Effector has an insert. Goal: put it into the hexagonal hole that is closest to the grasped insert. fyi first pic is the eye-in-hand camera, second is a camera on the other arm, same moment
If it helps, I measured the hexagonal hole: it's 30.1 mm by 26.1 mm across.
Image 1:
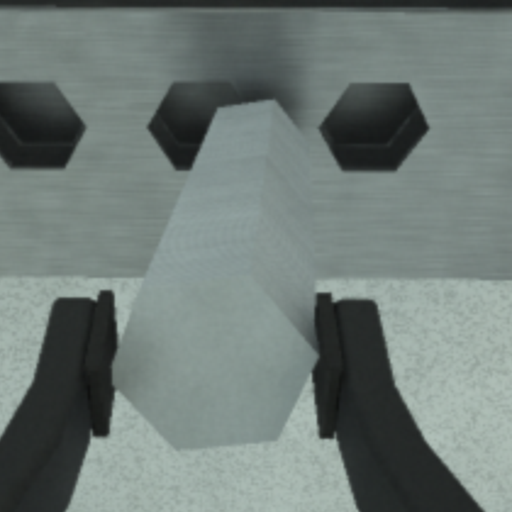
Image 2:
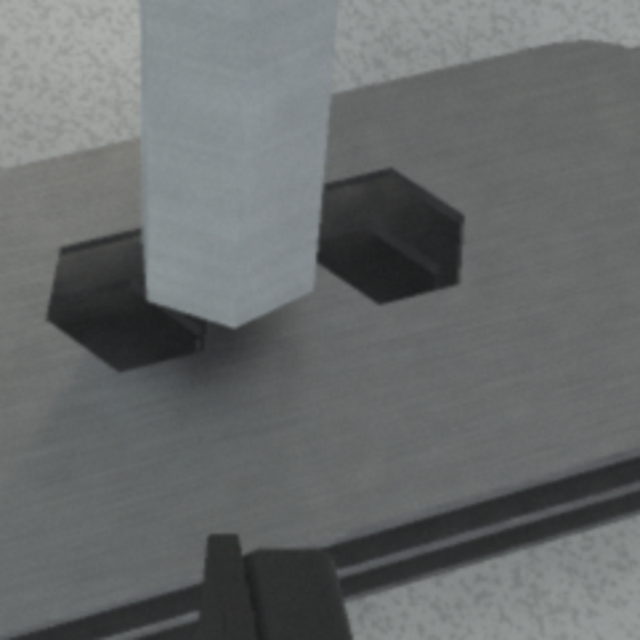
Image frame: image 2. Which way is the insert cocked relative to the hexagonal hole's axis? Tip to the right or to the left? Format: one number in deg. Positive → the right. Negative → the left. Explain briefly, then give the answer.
Tip at (226, 264)
30 mm back along its center line: (232, 106)
If it were straight, that would be at (267, 134)
The difference has a component of 42.0 px to the left
At about 6.93 px/mm, that's 42.0 / 6.93 = 6.1 mm
Its rear end leans asin(6.1 / 30) = 12° that way, so its tip points to the right
So: 12
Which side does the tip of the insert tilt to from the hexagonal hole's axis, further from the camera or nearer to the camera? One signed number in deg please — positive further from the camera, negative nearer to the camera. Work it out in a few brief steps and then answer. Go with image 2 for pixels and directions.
If it were straight, the insert would be seen about 40° from end-on
It's seen about 49° from end-on
Its rear end leans 49 - 40 = 9° further from the camera, so its tip points nearer to the camera
So: -9
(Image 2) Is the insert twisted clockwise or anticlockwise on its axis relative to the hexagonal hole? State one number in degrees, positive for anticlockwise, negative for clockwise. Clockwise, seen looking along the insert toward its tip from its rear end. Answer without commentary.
10
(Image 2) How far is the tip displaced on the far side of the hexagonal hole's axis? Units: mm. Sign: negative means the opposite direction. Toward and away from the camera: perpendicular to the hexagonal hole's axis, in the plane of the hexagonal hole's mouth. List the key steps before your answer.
Image 2: tip at (226, 264), hexagonal hole at (132, 298)
Image 1: tip at (253, 151), hexagonal hole at (202, 127)
Let g be the gap along the axis, d the offset away from image 2's camera, and s the offset to the right in image 2
s ≈ 12.9 mm
In image 2 it looks 8.7 mm out along the axis: 0.62 g + 0.79 d - 0.03 s = 8.7
In image 1 it looks 5.5 mm out along the axis: 0.44 g - 0.76 d + 0.48 s = 5.5
Solving: g = 7.8 mm, d = 5.4 mm
So: 5.4
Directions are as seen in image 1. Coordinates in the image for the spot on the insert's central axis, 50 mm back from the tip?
(242, 210)
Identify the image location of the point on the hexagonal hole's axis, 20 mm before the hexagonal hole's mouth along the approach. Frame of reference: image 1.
(200, 163)
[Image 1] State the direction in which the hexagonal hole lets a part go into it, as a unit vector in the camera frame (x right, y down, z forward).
[0.01, -0.62, 0.79]
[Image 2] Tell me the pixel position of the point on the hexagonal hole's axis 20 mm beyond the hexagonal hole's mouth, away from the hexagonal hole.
(152, 218)
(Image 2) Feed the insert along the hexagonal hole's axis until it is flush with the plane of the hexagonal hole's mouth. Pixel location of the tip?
(216, 293)
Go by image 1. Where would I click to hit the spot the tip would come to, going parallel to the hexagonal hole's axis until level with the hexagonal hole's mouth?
(252, 138)
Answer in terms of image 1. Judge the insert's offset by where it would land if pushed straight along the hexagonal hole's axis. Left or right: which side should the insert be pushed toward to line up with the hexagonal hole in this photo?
left
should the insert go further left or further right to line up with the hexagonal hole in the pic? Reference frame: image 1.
further left
